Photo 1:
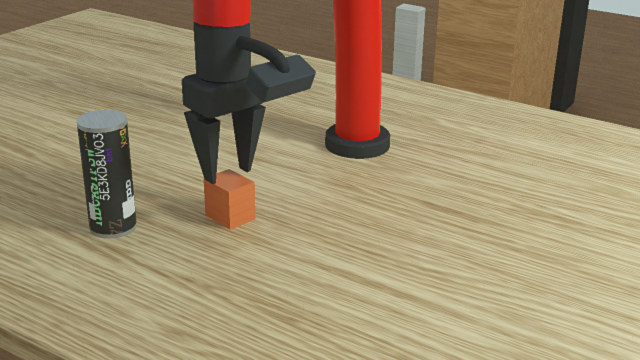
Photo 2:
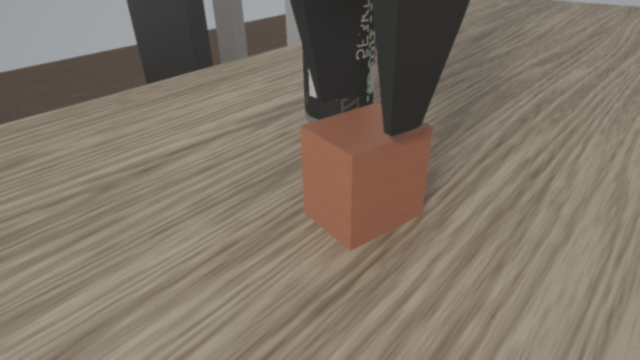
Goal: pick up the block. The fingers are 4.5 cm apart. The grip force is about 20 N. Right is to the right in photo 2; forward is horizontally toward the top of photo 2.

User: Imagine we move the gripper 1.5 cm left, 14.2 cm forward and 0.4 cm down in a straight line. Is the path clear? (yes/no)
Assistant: no
